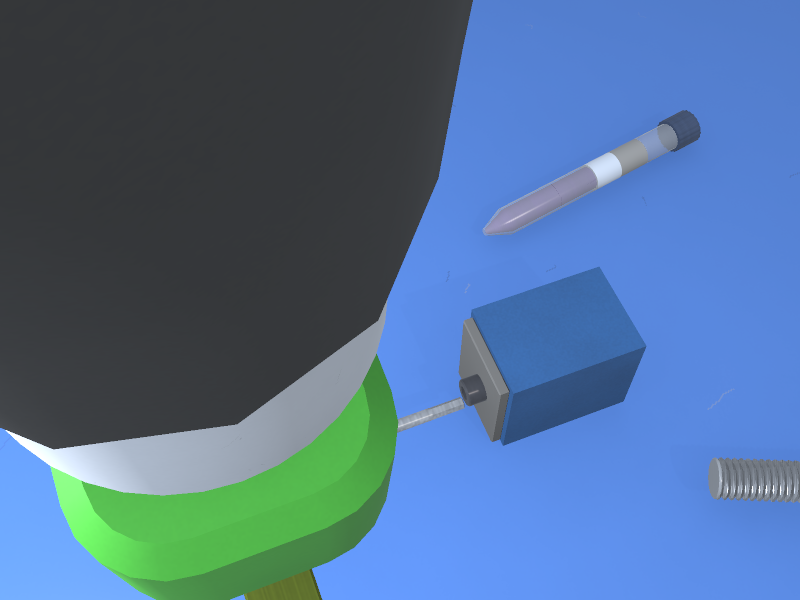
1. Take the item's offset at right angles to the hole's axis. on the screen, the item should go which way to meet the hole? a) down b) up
b
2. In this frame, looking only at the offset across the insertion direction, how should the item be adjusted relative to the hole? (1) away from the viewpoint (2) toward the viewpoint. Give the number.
2
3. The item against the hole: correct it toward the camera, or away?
toward the camera
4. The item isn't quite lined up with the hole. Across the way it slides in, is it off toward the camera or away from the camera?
away
